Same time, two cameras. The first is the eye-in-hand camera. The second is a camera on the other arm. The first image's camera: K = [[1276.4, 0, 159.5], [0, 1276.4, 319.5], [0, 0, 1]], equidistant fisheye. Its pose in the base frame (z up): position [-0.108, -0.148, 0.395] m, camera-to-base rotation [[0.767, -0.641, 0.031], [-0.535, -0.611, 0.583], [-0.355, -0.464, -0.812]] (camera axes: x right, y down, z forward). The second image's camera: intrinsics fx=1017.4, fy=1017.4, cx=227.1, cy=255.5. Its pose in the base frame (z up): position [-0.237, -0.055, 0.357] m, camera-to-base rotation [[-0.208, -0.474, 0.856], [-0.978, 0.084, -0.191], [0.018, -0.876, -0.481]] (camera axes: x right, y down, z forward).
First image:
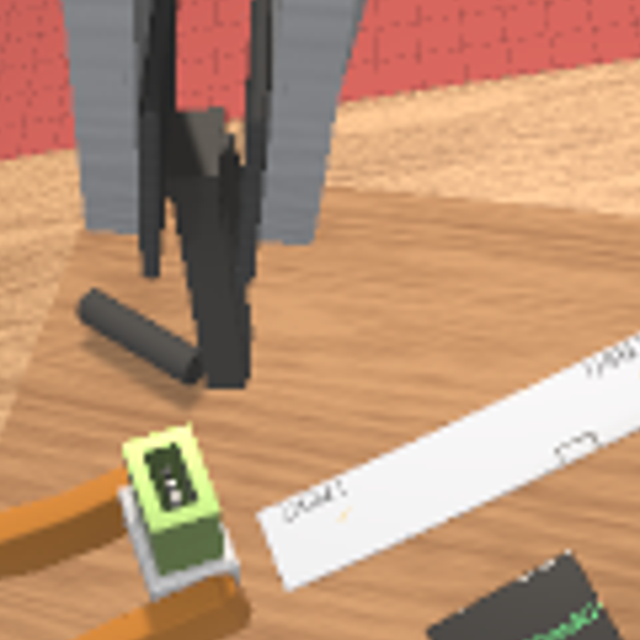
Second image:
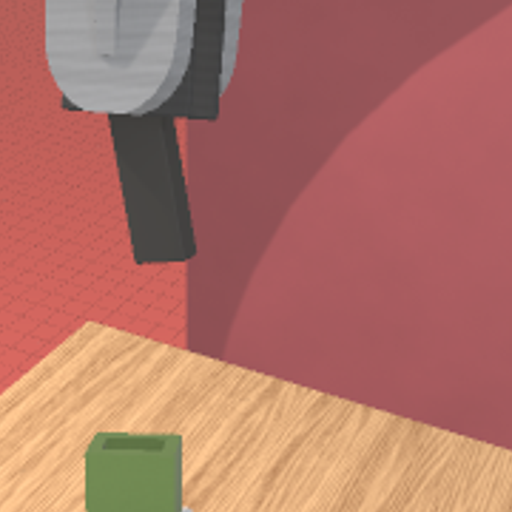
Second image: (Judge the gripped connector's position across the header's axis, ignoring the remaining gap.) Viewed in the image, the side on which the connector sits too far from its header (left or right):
Right
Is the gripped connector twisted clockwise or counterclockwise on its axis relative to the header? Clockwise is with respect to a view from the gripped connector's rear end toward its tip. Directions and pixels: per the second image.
Clockwise
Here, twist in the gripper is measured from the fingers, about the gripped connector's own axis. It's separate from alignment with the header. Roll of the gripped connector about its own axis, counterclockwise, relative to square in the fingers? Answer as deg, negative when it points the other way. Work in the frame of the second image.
-1
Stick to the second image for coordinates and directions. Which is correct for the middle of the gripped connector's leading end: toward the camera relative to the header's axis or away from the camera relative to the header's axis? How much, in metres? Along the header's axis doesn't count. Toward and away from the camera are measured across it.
Away, 0.0066 m
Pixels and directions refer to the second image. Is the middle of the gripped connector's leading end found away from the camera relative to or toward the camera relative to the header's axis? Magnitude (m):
Away, 0.0066 m
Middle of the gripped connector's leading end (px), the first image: x=230, y=359
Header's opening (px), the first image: x=170, y=477
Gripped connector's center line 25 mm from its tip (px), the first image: x=199, y=173
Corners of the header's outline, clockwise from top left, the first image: x=141, y=452, x=177, y=441, x=200, y=502, x=162, y=513
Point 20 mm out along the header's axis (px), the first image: x=157, y=386
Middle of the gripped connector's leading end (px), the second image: x=166, y=259
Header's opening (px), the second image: x=134, y=443
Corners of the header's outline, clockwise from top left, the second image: x=106, y=437, x=166, y=438, x=162, y=450, x=100, y=448
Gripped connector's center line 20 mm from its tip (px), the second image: x=143, y=130
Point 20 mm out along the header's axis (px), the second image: x=132, y=316
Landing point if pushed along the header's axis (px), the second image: x=167, y=427
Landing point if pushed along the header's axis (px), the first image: x=237, y=487
